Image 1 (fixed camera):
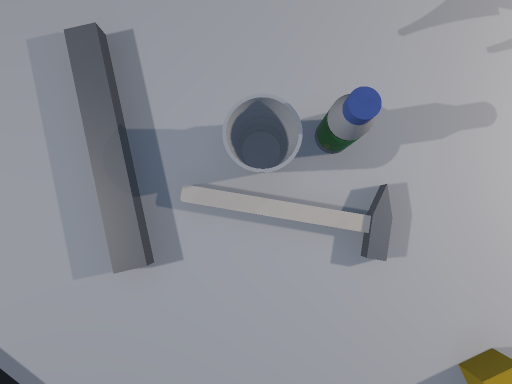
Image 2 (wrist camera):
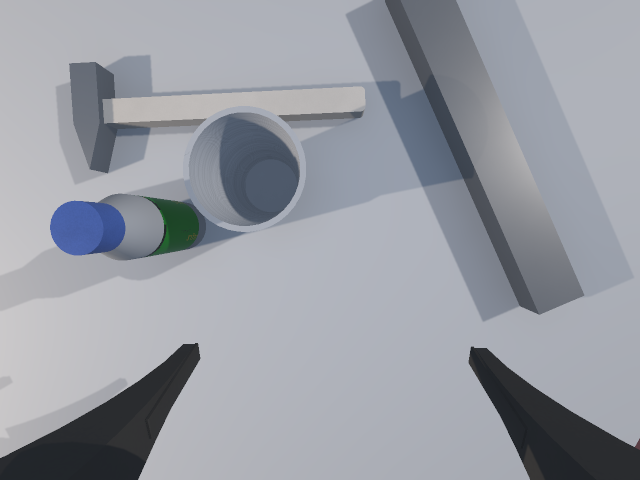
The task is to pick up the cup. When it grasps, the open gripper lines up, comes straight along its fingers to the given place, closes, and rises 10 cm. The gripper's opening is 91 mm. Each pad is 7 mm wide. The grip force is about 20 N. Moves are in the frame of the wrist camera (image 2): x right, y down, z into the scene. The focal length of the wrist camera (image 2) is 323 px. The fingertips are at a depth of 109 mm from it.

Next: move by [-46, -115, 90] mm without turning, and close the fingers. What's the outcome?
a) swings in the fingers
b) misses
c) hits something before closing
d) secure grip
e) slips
e

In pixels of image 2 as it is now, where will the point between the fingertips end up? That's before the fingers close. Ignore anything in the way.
[252, 114]

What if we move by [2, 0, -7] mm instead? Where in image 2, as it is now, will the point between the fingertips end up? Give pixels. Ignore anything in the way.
[338, 360]

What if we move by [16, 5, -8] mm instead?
[384, 375]

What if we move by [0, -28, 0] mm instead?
[332, 269]

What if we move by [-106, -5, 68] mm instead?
[134, 299]

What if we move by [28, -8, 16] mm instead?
[404, 317]

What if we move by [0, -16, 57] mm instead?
[328, 282]

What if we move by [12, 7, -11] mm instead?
[373, 388]
